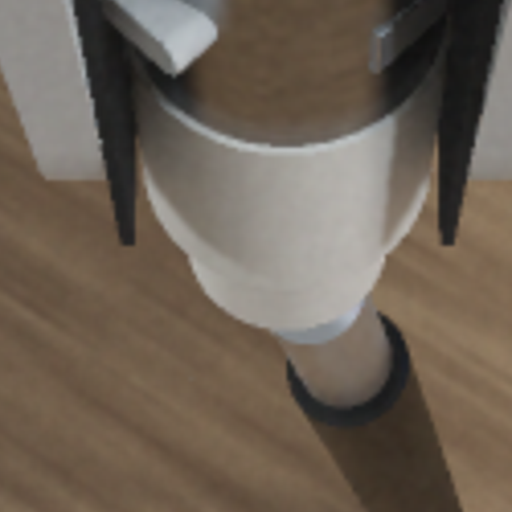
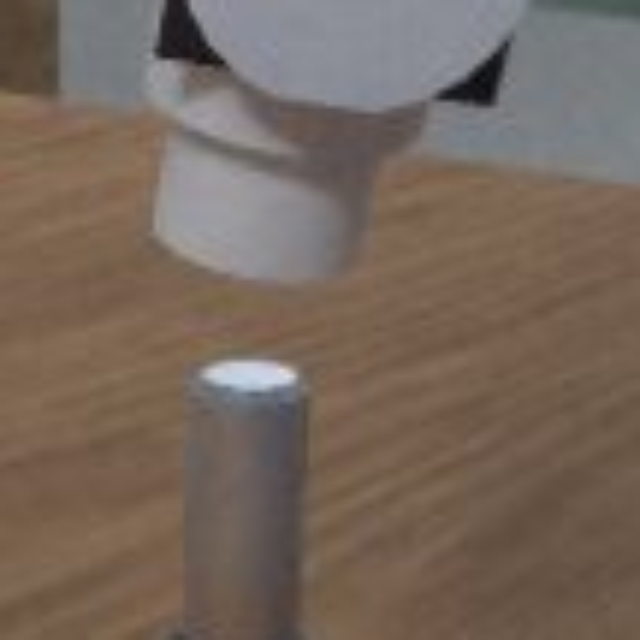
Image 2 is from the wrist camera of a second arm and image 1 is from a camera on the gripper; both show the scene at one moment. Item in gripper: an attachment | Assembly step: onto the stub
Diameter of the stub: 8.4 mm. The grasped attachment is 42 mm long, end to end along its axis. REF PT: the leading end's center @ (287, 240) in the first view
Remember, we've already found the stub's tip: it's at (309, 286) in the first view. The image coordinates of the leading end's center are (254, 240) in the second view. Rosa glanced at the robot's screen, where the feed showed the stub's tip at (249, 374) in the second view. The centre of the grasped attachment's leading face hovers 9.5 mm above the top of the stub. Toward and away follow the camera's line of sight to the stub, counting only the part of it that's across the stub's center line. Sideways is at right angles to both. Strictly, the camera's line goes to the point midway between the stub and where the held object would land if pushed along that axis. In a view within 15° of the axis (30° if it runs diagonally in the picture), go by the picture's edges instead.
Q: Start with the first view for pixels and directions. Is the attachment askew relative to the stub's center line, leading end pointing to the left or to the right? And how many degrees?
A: 13 deg left

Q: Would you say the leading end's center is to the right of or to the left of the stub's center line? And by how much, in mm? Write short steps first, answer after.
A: Leading end at (287, 240), stub at (309, 286)
Gap along the axis ≈ 9.5 mm
Pushed straight on, it lands at (309, 286)
Its miss has a component of 0.2 px to the right
Scale that way ≈ 13.13 px/mm
Offset = 0.2 / 13.13 = 0.0 mm
Final answer: 0.0 mm

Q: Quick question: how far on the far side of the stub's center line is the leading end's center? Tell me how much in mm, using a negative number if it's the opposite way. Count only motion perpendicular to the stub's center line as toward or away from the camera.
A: 0.0

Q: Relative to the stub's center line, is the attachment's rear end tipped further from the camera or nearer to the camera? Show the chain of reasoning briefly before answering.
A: Leading end at (287, 240)
20 mm back along its center line: (287, 61)
If it were straight, that would be at (226, 112)
The difference has a component of 19.9 px further from the camera
At about 16.2 px/mm, that's 19.9 / 16.2 = 1.2 mm
Its rear end leans asin(1.2 / 20) = 3° that way, so its leading end points nearer to the camera
Final answer: Further
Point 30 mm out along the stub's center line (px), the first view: (224, 109)
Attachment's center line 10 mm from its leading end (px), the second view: (282, 105)
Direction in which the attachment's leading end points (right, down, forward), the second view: [-0.10, 0.87, 0.48]
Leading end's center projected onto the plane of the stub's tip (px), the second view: (250, 374)
